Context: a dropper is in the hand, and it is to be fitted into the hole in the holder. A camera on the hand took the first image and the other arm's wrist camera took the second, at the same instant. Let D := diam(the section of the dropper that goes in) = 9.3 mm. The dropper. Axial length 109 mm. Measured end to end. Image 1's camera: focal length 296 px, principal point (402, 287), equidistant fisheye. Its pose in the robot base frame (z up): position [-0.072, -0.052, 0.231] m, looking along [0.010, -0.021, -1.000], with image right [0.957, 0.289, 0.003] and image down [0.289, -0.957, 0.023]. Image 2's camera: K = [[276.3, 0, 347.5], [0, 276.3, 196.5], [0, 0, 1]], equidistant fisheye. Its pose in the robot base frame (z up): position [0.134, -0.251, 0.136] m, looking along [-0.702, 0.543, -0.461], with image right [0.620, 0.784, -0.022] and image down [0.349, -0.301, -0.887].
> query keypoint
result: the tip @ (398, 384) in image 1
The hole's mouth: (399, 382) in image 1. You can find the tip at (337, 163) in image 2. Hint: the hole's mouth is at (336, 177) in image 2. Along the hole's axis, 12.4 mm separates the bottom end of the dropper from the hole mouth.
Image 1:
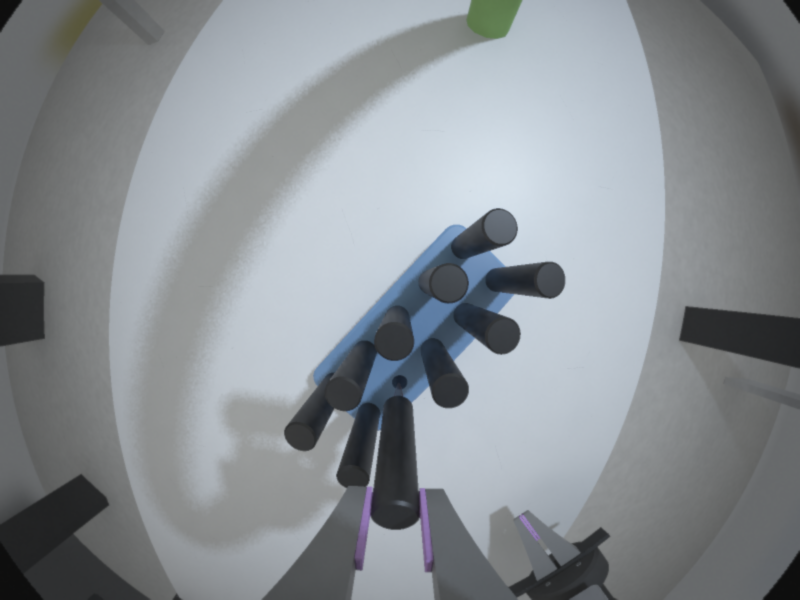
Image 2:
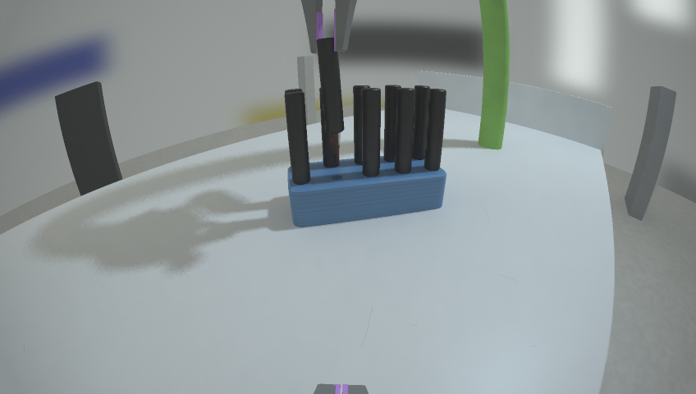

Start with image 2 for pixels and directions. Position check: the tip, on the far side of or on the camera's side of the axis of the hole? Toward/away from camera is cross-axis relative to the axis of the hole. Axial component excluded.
far side
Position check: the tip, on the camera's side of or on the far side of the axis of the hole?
far side
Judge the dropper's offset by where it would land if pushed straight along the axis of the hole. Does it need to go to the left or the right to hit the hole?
left
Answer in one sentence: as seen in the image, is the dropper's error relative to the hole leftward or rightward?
Its error is rightward.
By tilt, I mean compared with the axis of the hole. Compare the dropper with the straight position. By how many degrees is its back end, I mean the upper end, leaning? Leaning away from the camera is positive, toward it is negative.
-3.5°
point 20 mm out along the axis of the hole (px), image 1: (399, 393)
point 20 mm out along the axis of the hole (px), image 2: (336, 156)
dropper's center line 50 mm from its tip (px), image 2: (332, 108)
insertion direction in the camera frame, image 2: [0.02, 0.89, 0.46]
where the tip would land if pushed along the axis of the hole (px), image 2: (338, 176)
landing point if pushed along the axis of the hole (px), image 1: (399, 378)
